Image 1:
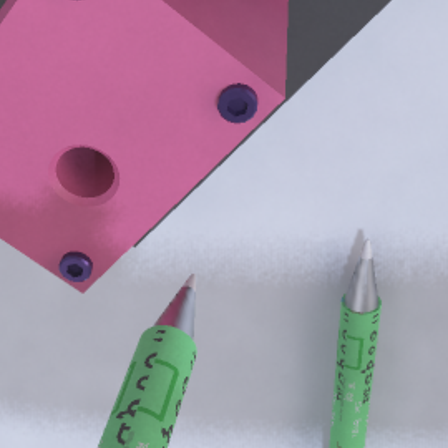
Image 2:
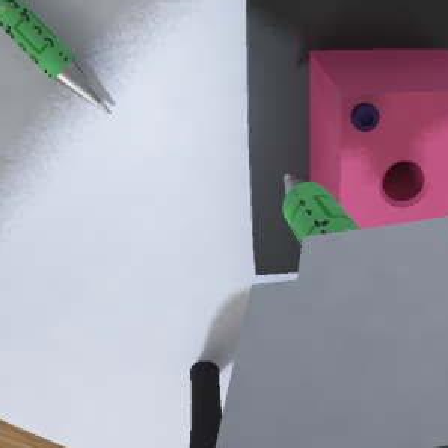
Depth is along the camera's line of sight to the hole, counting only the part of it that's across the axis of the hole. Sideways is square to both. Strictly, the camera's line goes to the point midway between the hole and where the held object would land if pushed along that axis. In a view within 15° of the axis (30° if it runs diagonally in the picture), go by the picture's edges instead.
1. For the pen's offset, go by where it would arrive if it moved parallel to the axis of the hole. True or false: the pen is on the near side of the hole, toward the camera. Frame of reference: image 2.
True

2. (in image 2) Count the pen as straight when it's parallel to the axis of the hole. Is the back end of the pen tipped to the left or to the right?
right

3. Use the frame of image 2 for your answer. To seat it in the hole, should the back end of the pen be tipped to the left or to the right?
left

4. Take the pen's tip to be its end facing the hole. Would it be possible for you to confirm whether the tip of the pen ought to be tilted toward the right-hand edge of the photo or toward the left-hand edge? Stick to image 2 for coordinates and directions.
It ought to be tilted toward the right-hand edge.

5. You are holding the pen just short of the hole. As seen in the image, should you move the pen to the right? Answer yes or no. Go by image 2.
Yes

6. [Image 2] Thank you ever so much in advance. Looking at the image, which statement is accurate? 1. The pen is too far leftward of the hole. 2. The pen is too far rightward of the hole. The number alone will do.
1

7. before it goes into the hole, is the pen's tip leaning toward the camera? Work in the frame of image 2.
no
